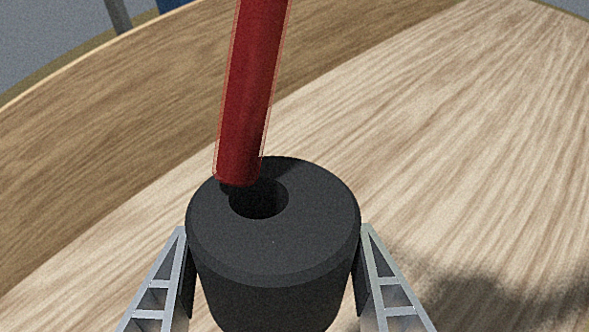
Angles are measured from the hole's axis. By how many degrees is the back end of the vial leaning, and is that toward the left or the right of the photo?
13°, toward the right.

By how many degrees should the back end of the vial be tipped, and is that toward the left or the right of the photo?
13°, toward the left.

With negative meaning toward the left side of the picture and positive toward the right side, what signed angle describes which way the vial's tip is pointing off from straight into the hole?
-13°

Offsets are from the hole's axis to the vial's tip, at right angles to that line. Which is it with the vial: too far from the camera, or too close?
Too far from the camera, 4.7 mm.

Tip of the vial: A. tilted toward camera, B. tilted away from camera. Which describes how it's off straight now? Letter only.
A

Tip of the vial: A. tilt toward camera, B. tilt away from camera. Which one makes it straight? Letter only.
B

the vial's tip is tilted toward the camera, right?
yes

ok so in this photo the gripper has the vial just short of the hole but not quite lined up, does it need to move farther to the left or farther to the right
farther to the right

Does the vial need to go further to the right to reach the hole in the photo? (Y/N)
Y
